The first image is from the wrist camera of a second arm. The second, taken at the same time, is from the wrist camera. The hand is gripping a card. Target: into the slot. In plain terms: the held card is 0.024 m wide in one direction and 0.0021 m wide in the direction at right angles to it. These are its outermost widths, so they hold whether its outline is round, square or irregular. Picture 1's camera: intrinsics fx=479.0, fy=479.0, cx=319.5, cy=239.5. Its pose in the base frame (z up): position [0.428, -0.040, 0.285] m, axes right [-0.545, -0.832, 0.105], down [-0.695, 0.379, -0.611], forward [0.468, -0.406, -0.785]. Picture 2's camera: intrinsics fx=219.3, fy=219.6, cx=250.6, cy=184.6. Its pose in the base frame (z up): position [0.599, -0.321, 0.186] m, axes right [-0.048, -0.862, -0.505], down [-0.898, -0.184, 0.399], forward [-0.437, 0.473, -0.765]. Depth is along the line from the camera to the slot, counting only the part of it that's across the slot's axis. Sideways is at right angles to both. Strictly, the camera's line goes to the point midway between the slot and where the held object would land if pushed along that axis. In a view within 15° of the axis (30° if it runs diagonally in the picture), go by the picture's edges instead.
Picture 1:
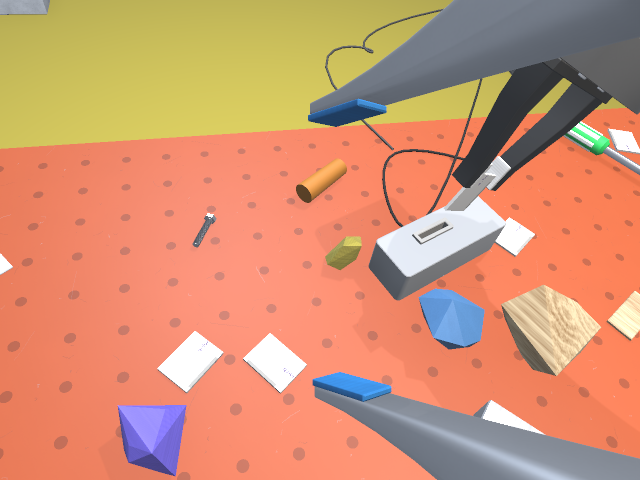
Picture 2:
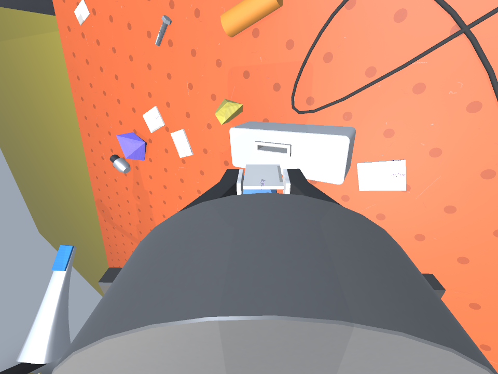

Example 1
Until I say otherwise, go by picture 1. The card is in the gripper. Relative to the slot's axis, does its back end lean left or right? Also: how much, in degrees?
Right, 16°
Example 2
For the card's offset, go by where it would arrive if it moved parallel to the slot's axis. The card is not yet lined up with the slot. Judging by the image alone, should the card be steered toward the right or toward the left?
Toward the left
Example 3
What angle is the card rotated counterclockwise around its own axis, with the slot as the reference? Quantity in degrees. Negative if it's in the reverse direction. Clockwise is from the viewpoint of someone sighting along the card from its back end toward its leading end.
-2
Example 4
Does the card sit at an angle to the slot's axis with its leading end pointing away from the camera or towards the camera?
Towards
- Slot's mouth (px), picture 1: (433, 229)
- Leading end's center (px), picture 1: (453, 209)
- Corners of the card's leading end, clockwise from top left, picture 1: (443, 208), (461, 209), (463, 211), (445, 210)
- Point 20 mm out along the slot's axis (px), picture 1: (442, 211)
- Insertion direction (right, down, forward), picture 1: [-0.10, 0.61, 0.78]
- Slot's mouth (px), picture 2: (271, 149)
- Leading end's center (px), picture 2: (262, 165)
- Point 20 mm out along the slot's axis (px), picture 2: (259, 156)
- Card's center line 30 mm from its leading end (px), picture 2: (263, 186)
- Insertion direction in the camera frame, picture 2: [0.51, -0.40, 0.77]
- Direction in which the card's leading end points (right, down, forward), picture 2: [0.04, -0.48, 0.87]
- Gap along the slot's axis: 23.7 mm
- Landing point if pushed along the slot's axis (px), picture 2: (276, 155)
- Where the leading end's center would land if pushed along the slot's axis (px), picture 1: (442, 232)
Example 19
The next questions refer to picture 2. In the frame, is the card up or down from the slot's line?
It's down from the line in the frame.
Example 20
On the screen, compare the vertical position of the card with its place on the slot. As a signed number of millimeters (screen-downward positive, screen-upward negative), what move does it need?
-6.6 mm
